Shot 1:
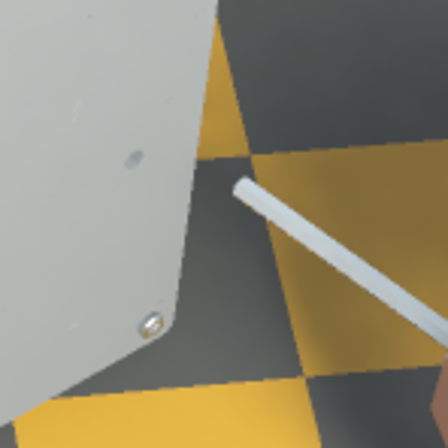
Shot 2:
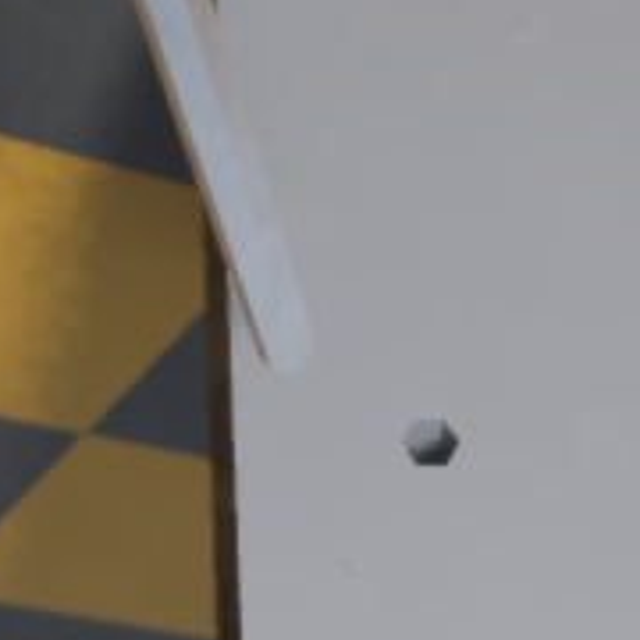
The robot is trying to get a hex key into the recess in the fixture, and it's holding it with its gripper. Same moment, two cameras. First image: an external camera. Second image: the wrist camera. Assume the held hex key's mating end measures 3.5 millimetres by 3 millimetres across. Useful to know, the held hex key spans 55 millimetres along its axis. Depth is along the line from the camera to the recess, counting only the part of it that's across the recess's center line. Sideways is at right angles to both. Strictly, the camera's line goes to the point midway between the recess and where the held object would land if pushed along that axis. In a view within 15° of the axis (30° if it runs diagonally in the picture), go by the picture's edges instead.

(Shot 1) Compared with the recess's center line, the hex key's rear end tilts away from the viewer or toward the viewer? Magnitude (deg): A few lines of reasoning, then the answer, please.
If it were straight, the hex key would be seen about 62° from end-on
It's seen about 67° from end-on
Its rear end leans 67 - 62 = 5° away from the viewer, so its leading end points toward the viewer
=> away, 5 degrees
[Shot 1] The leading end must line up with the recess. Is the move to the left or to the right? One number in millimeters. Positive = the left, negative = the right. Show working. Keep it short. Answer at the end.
Leading end at (239, 185), recess at (134, 159)
Gap along the axis ≈ 13.2 mm
Pushed straight in, it lands at (184, 131)
Its miss has a component of 55.7 px to the right
Scale that way ≈ 6.85 px/mm
Offset = 55.7 / 6.85 = 8.1 mm
=> 8.1
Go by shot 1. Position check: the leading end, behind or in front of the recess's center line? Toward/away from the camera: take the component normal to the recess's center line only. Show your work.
Shot 1: leading end at (239, 185), recess at (134, 159)
Shot 2: leading end at (286, 351), recess at (430, 442)
Let g be the gap along the axis, d the offset away from shot 1's camera, and s the offset to the right in shot 1
s ≈ 8.1 mm
In shot 1 it looks 13.7 mm out along the axis: 0.86 g + 0.5 d - 0.01 s = 13.7
In shot 2 it looks -9.1 mm across the axis (right is positive): -0.71 d - 0.71 s = -9.1
Solving: g = 13.3 mm, d = 4.7 mm
=> behind
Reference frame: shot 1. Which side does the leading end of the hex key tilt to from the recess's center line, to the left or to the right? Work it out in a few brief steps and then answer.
Leading end at (239, 185)
30 mm back along its center line: (395, 297)
If it were straight, that would be at (370, 316)
The difference has a component of 30.8 px to the right
At about 7.12 px/mm, that's 30.8 / 7.12 = 4.3 mm
Its rear end leans asin(4.3 / 30) = 8° that way, so its leading end points to the left
=> left
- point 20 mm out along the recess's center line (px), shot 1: (218, 244)
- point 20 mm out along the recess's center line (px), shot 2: (456, 277)
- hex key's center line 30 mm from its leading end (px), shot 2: (185, 39)
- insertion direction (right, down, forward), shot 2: [0.07, 0.44, 0.90]
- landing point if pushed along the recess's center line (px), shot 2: (284, 453)
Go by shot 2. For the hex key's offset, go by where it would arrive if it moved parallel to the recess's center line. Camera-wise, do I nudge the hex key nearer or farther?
farther
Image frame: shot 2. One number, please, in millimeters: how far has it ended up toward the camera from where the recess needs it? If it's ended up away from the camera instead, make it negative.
+1.7 mm
